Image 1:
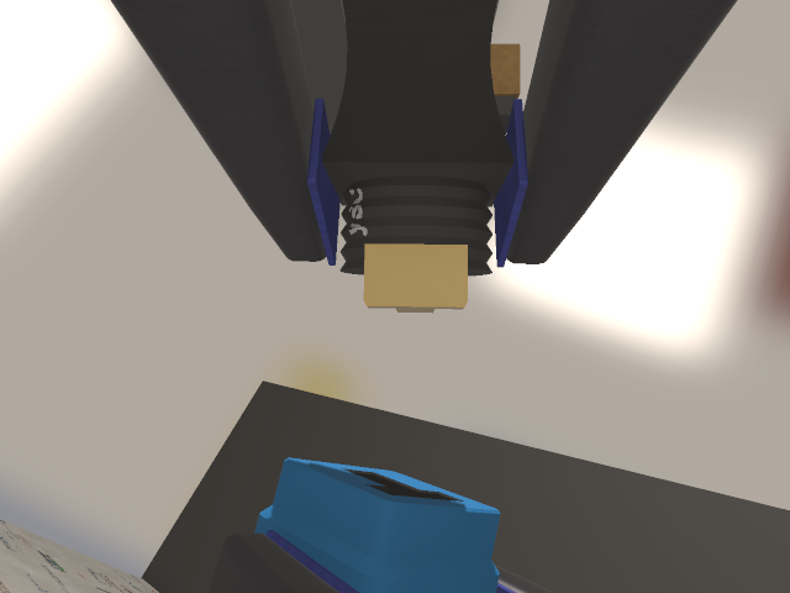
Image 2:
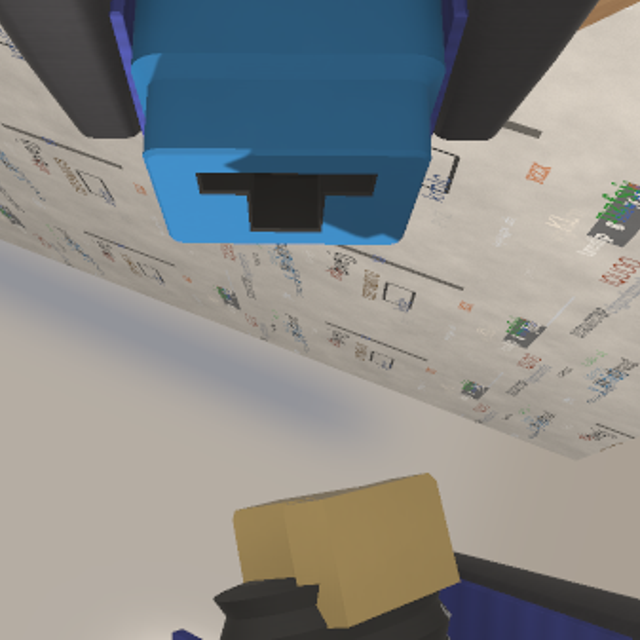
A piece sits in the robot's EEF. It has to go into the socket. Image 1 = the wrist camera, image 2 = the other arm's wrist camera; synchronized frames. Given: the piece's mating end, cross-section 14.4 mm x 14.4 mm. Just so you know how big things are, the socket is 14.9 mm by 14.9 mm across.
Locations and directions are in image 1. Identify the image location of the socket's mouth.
x=392, y=483
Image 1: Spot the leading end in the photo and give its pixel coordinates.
x=415, y=309
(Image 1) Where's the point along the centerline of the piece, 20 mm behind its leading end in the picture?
x=417, y=178
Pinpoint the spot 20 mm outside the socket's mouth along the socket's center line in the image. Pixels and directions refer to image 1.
x=422, y=349
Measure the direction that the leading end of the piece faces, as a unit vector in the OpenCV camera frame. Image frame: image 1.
[-0.02, 1.00, -0.08]
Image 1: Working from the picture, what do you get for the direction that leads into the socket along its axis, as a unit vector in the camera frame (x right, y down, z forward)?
[-0.23, 0.96, -0.16]
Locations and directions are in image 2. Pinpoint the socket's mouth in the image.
x=286, y=205
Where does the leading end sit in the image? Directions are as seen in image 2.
x=315, y=495
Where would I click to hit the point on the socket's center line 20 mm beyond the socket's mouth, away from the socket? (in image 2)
x=284, y=427
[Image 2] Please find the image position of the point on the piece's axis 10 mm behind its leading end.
x=340, y=624
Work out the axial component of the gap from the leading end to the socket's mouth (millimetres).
25.4
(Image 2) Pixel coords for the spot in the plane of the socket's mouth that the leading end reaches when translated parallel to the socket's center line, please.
x=314, y=208
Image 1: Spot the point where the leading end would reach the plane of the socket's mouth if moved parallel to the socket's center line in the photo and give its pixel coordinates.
x=375, y=480
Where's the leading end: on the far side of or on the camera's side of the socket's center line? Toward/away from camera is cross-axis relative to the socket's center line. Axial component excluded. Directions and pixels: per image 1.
camera's side
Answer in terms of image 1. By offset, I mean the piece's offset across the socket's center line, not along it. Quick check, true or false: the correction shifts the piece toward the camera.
False
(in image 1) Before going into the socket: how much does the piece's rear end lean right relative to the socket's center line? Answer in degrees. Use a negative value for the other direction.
-12
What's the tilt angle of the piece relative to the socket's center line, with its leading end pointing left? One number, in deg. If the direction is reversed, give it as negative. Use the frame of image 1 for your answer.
-12
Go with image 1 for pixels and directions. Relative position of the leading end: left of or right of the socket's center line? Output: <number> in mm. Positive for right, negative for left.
-2.4
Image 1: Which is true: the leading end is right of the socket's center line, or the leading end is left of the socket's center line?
left
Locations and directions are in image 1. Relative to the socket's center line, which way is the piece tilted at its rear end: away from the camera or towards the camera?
towards
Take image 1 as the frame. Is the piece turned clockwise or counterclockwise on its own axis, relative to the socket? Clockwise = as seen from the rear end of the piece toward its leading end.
clockwise
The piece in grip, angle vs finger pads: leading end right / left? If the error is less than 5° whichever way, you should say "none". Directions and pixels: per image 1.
none
